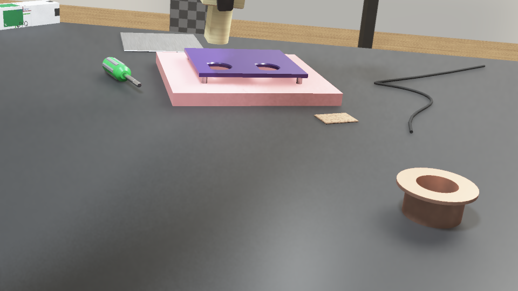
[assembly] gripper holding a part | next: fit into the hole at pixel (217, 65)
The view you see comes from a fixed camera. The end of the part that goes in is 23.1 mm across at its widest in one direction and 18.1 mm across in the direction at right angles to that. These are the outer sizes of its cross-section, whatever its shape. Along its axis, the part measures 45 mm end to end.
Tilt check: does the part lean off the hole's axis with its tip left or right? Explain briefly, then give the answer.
Tip at [214, 40]
20 mm back along its center line: [217, 15]
If it were straight, that would be at [215, 15]
The difference has a component of 2.1 px right
At about 1.26 px/mm, that's 2.1 / 1.26 = 1.7 mm
Its top leans asin(1.7 / 20) = 5° that way, so its tip points left
Answer: left
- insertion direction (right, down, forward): [-0.08, 0.93, 0.36]
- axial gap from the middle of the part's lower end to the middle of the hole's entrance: 27.2 mm
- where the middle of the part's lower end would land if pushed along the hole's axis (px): [212, 72]
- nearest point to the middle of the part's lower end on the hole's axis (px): [219, 34]
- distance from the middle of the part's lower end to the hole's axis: 23.8 mm
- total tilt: 6 degrees
